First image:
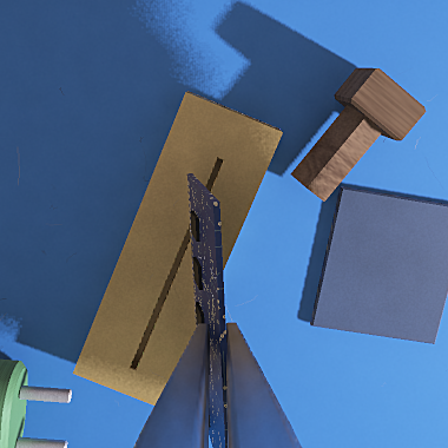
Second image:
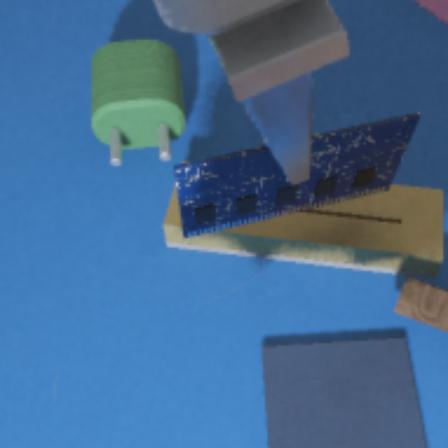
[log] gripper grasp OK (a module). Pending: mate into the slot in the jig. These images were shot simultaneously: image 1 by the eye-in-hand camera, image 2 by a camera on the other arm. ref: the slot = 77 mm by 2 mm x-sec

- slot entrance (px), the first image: (175, 266)
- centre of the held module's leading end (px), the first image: (196, 293)
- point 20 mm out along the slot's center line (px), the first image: (169, 288)
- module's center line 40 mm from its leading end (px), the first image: (221, 349)
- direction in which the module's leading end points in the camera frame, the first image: [-0.18, -0.14, 0.97]
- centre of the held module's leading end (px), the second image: (288, 212)
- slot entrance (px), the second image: (297, 209)
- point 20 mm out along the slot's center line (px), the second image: (300, 171)
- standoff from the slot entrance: 8 mm
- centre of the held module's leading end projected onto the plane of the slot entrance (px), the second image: (287, 226)
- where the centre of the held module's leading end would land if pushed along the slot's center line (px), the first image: (197, 284)
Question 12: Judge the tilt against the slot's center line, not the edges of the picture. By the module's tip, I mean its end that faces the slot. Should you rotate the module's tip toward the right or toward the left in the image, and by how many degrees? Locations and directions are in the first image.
Toward the right, 12°
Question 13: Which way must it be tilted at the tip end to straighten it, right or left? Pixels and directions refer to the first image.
right
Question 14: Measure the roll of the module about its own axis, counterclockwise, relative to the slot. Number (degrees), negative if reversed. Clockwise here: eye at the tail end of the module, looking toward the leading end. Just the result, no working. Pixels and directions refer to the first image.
25
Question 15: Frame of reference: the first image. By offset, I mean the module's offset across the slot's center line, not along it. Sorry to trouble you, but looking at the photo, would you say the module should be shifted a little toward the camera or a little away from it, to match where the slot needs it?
toward
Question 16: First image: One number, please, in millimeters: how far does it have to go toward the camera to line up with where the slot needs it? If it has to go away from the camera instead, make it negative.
+4 mm
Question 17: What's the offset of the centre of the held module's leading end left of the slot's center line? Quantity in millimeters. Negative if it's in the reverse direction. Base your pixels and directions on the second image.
3
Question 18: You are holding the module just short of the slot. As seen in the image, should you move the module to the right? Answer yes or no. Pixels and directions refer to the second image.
Yes
